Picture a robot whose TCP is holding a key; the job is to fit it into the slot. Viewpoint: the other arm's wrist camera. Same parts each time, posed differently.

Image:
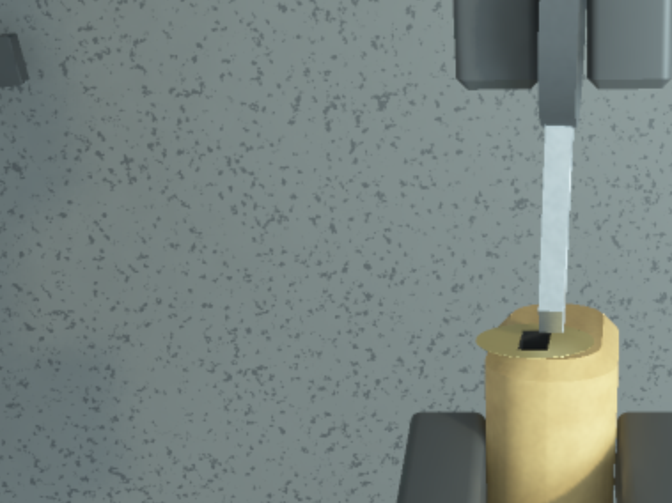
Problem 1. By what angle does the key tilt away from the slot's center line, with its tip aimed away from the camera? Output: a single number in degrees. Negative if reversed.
-2
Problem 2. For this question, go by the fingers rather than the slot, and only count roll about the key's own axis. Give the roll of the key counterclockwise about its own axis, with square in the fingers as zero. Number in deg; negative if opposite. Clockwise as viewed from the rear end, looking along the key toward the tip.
0
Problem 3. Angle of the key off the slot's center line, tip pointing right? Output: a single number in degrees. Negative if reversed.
-2
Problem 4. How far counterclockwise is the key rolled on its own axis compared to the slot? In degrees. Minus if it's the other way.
0
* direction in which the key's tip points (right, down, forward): [-0.04, 0.94, 0.34]

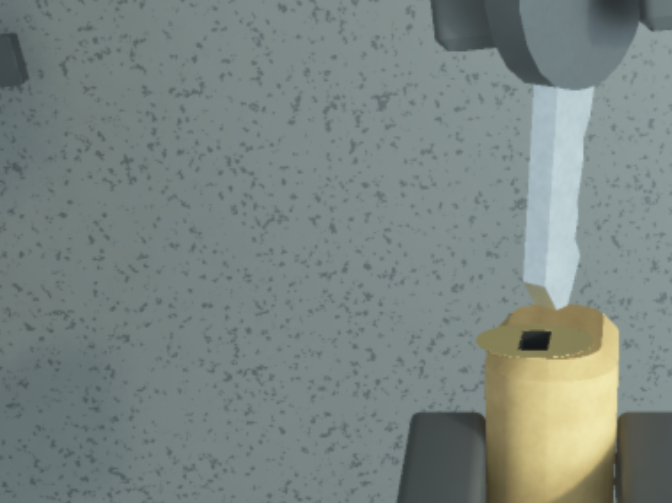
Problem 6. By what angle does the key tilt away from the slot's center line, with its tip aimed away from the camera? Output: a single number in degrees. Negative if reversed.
2
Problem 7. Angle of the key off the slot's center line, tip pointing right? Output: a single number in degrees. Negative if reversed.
-3
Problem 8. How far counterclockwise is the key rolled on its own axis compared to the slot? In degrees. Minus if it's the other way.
-29
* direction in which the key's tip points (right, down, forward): [-0.06, 0.91, 0.40]

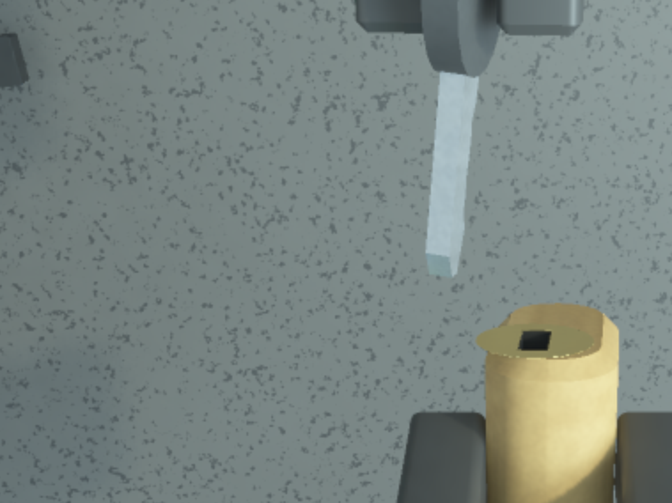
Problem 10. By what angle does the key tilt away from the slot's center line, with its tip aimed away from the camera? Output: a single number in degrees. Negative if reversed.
1
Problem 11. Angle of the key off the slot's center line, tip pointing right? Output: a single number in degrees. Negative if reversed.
-6
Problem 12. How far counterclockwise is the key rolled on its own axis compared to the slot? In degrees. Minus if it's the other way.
-6
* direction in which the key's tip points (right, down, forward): [-0.12, 0.92, 0.38]

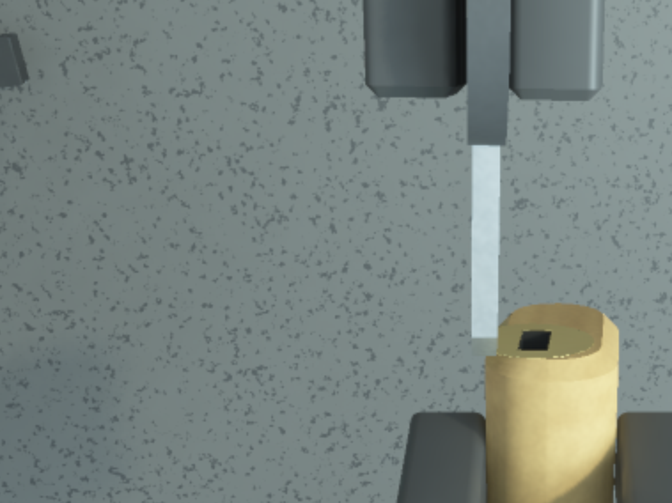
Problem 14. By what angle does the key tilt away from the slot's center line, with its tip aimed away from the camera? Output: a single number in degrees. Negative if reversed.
2
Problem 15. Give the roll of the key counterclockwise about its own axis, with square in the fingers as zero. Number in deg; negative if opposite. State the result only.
7
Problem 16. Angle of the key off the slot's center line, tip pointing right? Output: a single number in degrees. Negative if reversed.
-1
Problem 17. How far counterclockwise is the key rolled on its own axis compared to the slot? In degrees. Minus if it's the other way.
7
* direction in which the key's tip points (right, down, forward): [-0.03, 0.91, 0.41]

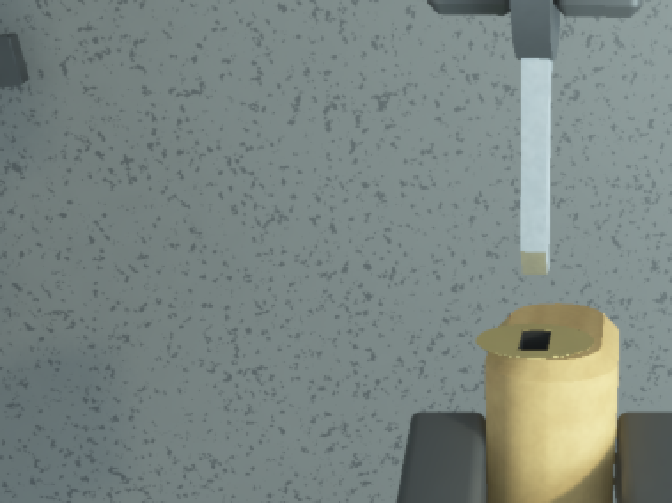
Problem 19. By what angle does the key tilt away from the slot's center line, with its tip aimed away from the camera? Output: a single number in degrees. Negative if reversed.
0
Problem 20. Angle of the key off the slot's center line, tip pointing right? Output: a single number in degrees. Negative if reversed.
0
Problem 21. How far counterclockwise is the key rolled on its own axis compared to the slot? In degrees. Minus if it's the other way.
0
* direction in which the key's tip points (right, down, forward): [-0.01, 0.93, 0.38]

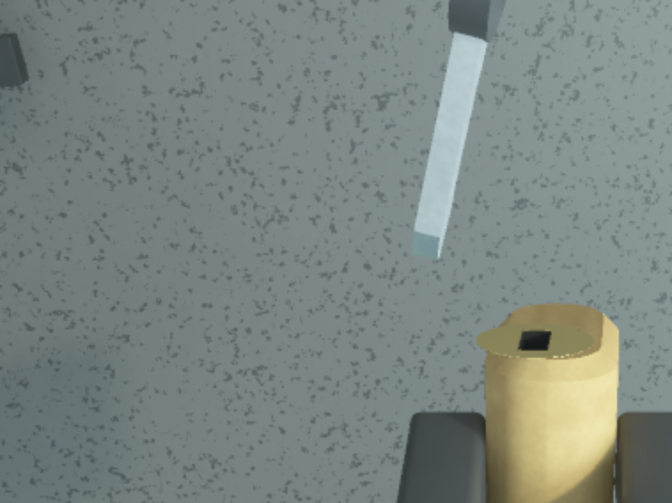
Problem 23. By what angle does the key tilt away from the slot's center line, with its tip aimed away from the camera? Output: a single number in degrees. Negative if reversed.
2
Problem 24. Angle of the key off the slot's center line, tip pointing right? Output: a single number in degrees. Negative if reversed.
-13
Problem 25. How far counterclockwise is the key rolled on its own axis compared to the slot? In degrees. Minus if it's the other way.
1
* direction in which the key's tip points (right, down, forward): [-0.24, 0.89, 0.38]

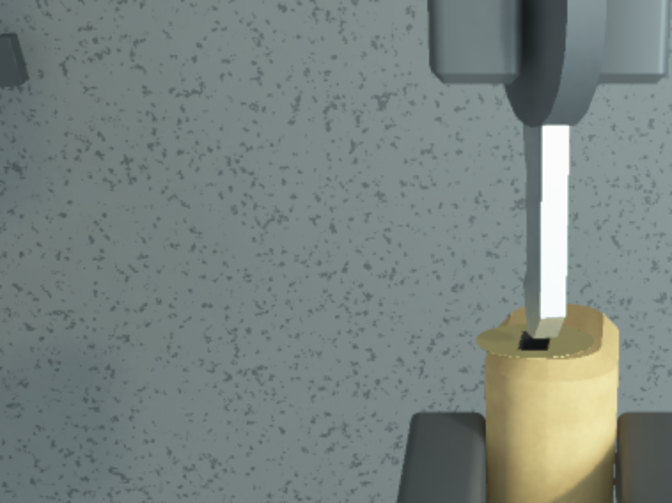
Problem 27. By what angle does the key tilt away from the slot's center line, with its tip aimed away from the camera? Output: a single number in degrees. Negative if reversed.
0
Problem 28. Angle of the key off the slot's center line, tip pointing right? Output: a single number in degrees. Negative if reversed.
0
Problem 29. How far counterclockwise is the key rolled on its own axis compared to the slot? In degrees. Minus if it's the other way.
21
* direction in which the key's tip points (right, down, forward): [-0.01, 0.93, 0.38]
